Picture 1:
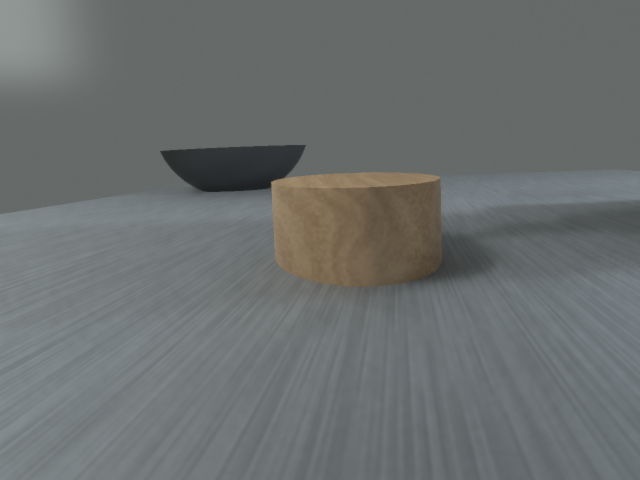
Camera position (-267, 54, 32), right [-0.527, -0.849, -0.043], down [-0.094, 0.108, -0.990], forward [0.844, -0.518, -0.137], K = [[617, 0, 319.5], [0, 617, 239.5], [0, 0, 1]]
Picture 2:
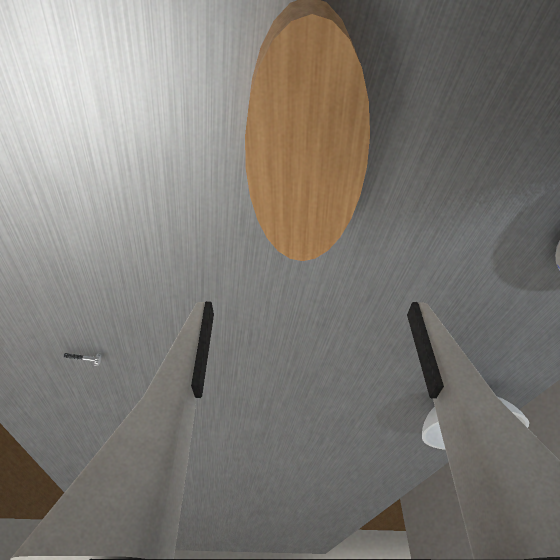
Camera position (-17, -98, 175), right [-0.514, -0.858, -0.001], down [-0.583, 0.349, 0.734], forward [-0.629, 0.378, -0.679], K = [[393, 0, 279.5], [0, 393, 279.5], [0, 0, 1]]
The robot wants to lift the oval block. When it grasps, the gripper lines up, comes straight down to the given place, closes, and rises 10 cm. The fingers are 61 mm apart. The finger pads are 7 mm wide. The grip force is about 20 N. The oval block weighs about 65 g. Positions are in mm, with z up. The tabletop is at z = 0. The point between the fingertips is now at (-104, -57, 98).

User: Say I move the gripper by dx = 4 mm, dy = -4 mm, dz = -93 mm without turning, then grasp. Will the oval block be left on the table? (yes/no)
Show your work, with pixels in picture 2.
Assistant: Open fingertips: (238, 142) and (370, 143)
Their height above the table: 5 mm
Way in: clear.
The fingers overlap it by 19 mm from their tips.
Width at the pads: 51 mm
Once gripped, the pads press on it head-on.
Weight: about 65 g
Center of mass: (305, 153), 1 mm horizontally from the middle of where it's gripped
The pads can hold that.
Answer: no
